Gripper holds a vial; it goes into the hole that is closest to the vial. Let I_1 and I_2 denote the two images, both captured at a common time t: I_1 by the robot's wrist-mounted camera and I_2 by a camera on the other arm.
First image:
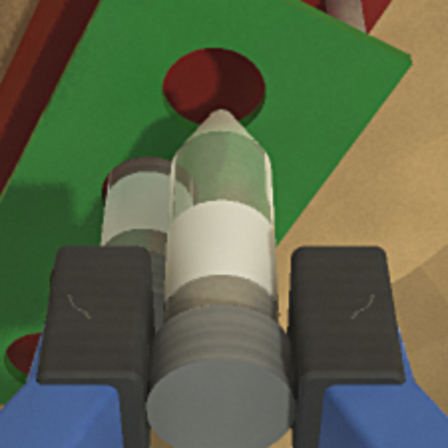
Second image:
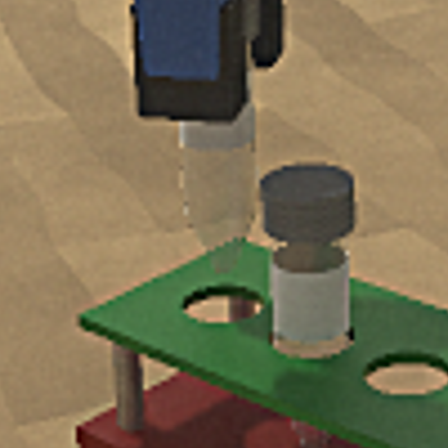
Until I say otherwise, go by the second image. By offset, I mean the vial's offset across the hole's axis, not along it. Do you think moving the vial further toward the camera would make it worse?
No
